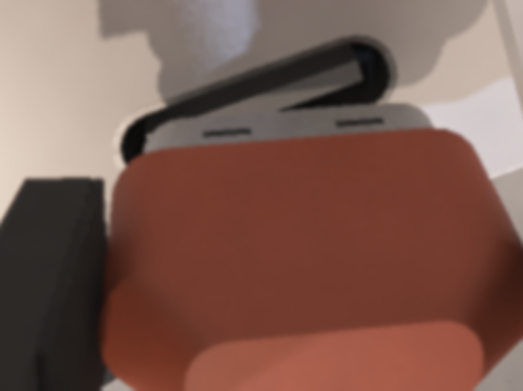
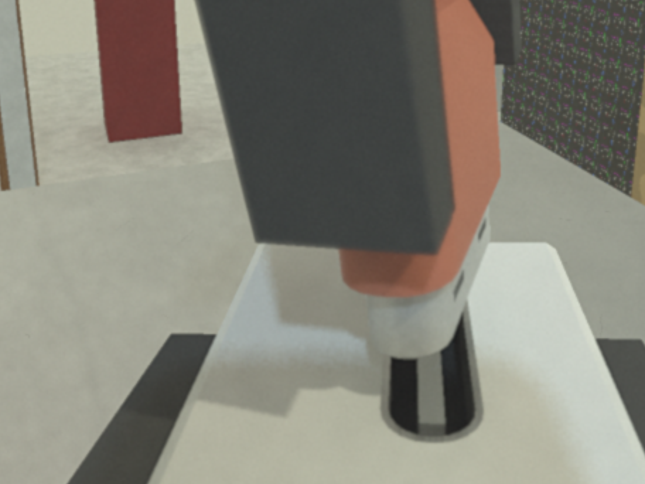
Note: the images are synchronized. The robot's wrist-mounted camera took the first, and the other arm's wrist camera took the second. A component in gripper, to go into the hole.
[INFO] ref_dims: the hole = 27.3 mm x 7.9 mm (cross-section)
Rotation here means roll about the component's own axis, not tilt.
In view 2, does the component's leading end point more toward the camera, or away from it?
Away
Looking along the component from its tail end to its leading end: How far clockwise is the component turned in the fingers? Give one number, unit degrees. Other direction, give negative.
0
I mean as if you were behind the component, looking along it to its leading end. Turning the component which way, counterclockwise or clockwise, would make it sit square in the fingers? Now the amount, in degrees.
0°
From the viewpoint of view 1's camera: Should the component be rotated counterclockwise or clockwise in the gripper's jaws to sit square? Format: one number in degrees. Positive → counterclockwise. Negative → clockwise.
0
